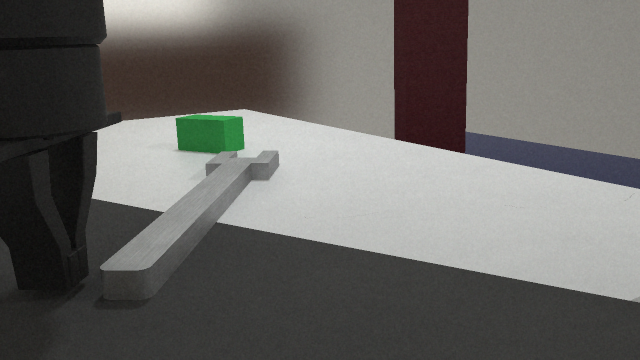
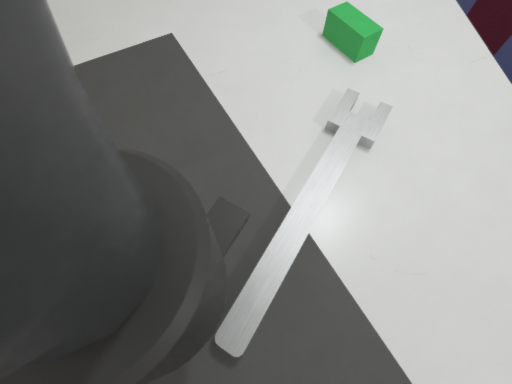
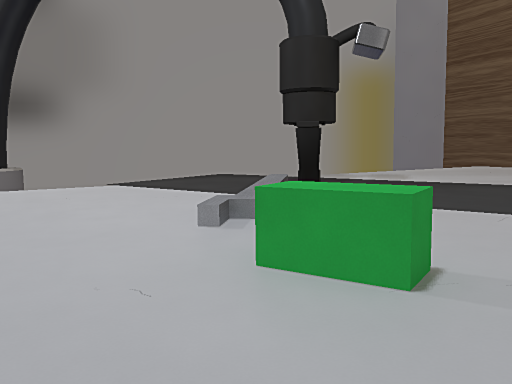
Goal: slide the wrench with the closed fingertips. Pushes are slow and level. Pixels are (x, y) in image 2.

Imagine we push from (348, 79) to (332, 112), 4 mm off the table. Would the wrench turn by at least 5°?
No.
